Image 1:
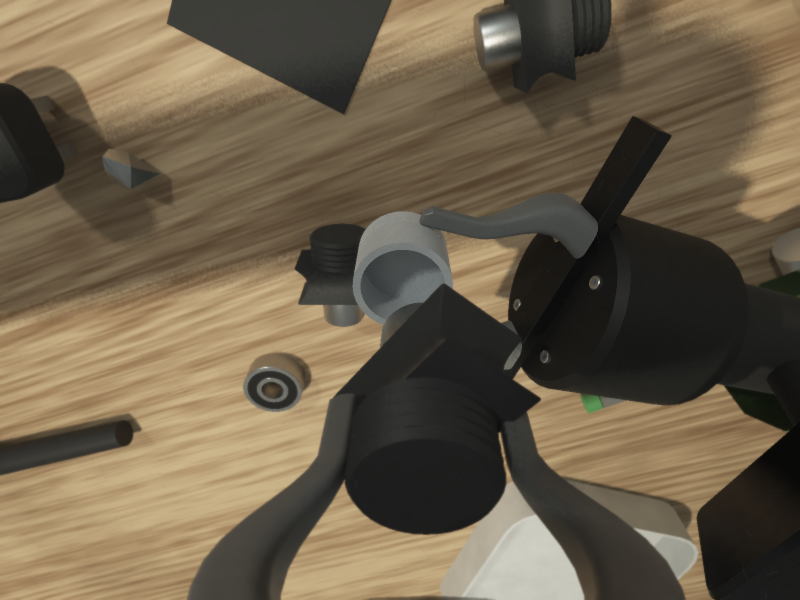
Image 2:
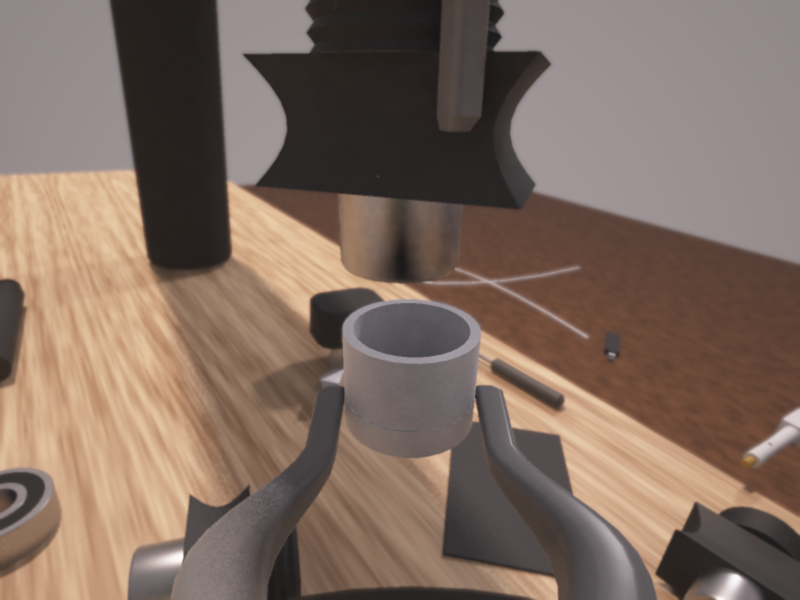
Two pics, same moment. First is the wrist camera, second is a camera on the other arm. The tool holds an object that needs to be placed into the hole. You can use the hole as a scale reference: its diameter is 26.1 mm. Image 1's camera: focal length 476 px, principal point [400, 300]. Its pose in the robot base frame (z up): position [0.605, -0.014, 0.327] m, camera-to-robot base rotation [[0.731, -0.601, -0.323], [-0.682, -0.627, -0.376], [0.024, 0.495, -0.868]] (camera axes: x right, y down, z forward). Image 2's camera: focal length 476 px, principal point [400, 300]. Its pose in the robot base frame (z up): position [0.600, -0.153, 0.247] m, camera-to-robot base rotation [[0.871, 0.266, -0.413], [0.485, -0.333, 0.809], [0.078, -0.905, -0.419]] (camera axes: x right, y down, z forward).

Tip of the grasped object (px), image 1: [421, 334]
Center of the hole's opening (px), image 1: [402, 287]
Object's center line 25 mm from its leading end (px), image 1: [423, 397]
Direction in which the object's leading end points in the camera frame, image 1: [0.03, -0.53, 0.85]
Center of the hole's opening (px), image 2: [411, 327]
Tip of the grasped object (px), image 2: [399, 263]
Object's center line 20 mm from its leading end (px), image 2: [401, 158]
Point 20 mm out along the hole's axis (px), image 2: [414, 241]
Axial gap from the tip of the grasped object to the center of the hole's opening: 17.4 mm
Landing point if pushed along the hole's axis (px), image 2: [397, 341]
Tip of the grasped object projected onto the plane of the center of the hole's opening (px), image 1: [420, 301]
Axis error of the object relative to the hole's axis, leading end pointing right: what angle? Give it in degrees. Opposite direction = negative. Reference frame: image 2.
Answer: 0
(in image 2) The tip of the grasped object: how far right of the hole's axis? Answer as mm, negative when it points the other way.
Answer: -2.9
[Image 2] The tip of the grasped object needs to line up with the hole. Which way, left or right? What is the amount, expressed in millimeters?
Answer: 2.9 mm right
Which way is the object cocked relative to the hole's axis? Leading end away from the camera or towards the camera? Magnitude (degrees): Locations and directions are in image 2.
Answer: 1° towards
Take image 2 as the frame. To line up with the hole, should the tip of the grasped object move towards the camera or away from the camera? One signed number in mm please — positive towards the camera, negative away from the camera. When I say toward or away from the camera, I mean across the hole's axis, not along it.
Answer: -6.8
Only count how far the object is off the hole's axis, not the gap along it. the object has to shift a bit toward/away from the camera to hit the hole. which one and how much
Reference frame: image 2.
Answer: away, 6.8 mm
